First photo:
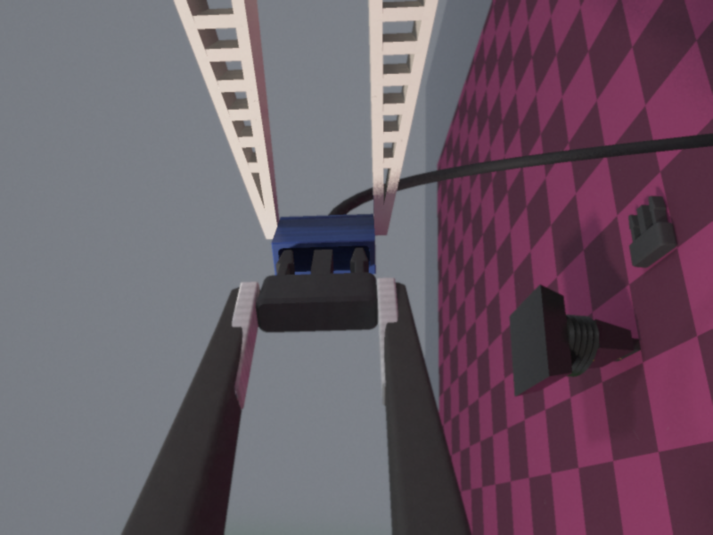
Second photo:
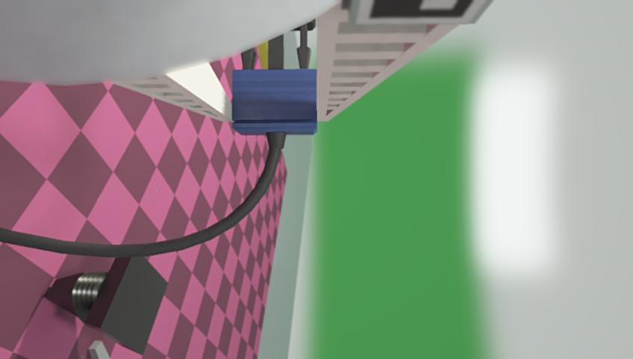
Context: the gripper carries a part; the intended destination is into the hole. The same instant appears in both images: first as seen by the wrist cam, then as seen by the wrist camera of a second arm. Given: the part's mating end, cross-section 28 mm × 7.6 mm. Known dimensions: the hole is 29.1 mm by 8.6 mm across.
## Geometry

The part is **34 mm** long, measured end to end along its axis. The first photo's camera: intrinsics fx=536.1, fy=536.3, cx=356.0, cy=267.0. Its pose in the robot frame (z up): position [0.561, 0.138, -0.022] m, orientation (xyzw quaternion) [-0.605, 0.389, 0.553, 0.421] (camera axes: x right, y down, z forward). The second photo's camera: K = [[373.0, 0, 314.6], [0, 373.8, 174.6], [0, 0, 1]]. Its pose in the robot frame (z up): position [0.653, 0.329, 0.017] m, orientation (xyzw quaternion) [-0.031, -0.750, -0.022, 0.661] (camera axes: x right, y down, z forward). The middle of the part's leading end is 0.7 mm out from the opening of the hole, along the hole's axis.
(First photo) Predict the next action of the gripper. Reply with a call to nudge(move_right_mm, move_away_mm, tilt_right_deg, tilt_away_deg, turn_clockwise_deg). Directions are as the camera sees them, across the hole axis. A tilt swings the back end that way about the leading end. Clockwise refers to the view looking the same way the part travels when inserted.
nudge(0.0, 0.0, 0, 0, 0)
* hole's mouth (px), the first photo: [324, 259]
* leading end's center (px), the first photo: [324, 260]
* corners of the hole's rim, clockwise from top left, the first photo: [277, 248], [369, 245], [370, 269], [280, 272]
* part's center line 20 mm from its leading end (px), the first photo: [320, 291]
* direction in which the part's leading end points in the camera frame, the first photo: [0.00, -0.45, 0.89]
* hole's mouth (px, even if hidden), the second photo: [276, 73]
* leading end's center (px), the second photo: [276, 72]
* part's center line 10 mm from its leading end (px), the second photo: [276, 47]
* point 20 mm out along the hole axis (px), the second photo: [276, 24]
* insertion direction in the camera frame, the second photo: [0.01, 1.00, -0.04]
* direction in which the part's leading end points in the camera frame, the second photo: [0.01, 1.00, -0.04]
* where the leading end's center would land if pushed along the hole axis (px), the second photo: [276, 73]
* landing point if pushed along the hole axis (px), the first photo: [324, 259]

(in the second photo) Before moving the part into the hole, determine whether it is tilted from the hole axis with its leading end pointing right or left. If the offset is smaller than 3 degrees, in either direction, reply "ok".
ok

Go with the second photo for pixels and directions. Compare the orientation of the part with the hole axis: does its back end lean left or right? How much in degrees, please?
0 degrees
